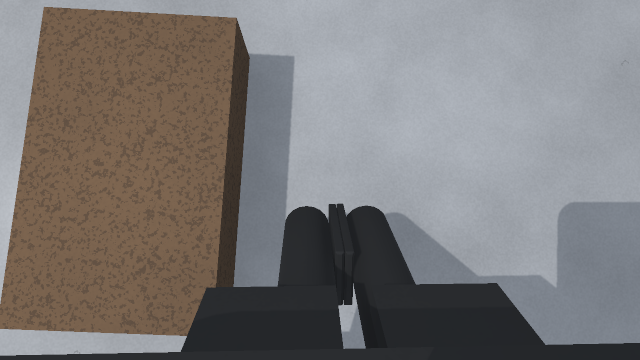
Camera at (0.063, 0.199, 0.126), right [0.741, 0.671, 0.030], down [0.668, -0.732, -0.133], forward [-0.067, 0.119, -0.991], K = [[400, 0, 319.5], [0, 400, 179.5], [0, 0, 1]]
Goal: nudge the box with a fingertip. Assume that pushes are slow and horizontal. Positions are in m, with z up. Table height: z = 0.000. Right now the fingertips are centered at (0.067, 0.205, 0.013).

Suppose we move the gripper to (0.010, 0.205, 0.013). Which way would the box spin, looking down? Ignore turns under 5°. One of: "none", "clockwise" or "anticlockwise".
anticlockwise
